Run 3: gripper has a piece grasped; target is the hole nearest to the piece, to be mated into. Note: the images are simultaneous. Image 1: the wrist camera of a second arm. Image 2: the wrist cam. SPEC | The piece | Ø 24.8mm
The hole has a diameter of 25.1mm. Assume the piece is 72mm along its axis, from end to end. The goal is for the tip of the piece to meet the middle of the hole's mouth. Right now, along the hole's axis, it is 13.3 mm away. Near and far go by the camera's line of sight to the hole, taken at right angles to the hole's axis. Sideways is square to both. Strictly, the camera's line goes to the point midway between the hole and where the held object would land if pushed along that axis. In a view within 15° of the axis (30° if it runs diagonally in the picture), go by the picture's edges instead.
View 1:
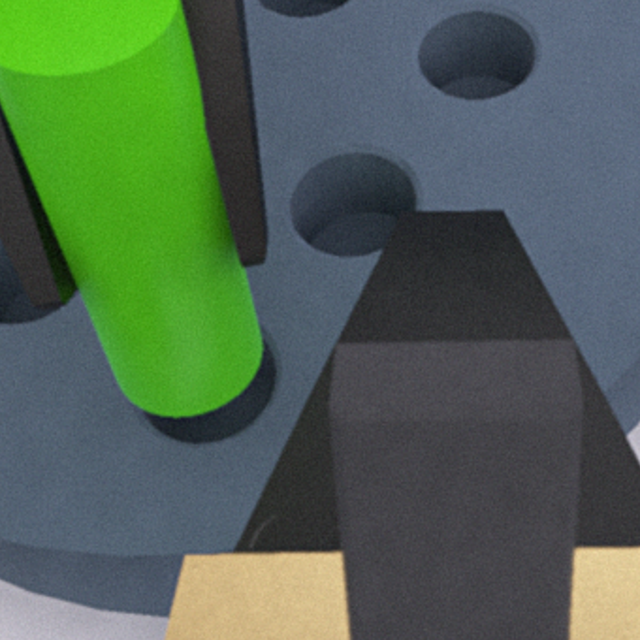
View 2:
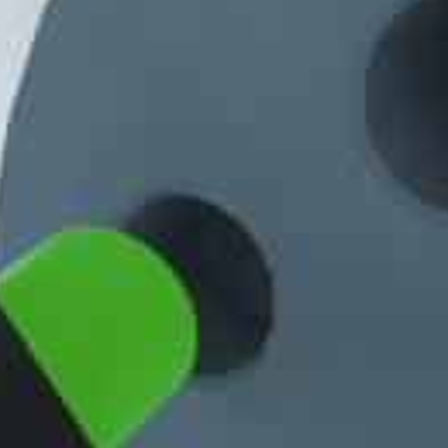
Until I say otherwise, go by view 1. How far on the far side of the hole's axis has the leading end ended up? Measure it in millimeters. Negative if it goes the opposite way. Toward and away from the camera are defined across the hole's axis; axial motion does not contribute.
-2.4

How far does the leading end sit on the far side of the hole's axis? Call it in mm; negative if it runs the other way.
-2.4

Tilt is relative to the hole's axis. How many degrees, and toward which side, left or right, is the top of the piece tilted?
4.9 degrees, right

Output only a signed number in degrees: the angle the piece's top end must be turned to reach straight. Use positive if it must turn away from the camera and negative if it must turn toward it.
-6.5
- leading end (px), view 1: [189, 354]
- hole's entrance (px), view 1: [205, 376]
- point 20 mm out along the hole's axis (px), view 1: [179, 322]
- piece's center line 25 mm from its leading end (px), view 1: [157, 258]
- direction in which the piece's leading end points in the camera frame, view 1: [0.02, 0.64, 0.76]
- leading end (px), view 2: [106, 318]
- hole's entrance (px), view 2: [184, 291]
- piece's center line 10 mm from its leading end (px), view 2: [65, 353]
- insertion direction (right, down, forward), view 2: [0.68, -0.40, 0.61]
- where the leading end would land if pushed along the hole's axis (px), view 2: [168, 283]
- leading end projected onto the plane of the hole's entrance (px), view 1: [206, 389]
